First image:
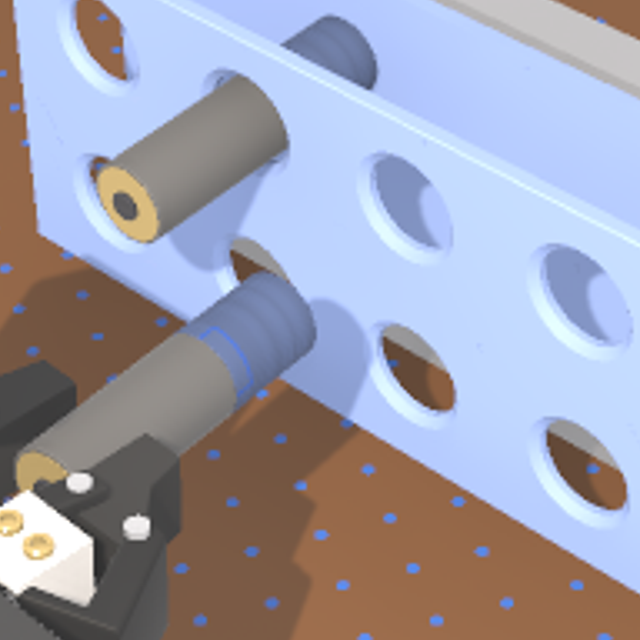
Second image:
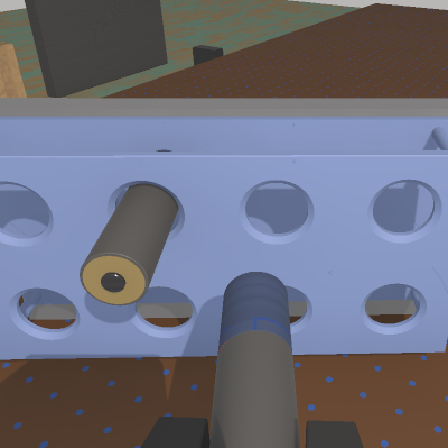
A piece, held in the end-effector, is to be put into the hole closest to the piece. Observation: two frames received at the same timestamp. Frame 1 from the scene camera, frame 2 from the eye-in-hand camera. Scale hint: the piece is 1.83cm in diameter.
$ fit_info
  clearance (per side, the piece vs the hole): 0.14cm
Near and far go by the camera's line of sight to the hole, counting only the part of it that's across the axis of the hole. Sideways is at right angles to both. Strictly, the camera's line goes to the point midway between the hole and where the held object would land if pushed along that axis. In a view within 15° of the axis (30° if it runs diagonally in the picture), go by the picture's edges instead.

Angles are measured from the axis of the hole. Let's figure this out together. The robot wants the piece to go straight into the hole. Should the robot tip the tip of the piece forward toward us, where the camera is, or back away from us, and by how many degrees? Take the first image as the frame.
Forward toward us, 5 degrees.

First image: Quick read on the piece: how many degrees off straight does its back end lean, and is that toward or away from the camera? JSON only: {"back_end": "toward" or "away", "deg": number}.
{"back_end": "toward", "deg": 5}

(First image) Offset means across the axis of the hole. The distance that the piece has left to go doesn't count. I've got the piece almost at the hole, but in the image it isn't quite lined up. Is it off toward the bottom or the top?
bottom

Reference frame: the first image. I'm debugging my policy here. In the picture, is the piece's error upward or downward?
Downward

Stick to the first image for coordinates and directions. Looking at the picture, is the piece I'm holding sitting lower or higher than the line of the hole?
lower

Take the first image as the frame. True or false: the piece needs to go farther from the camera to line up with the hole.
False

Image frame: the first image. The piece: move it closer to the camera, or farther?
Closer

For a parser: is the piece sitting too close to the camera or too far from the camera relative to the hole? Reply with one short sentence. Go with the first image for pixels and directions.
It is too far from the camera.
